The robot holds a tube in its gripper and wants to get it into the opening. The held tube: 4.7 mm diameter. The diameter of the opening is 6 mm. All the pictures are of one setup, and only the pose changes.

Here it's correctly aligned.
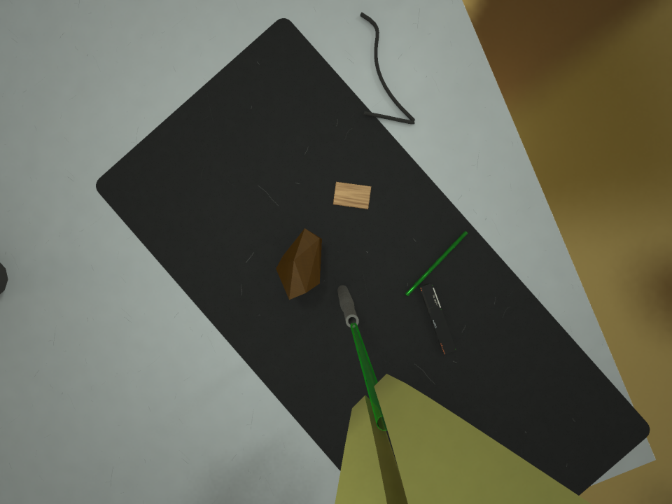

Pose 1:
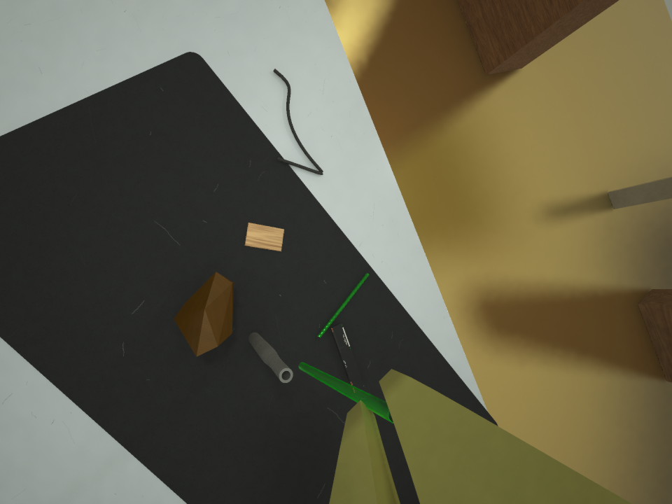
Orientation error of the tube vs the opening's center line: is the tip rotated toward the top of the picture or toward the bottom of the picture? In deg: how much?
7° down
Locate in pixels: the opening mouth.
[286, 375]

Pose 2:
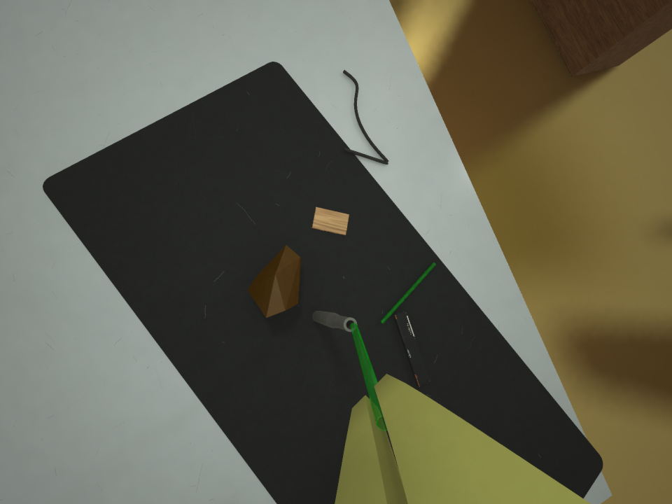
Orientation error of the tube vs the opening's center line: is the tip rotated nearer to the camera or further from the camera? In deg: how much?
8° further
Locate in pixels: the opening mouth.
[350, 324]
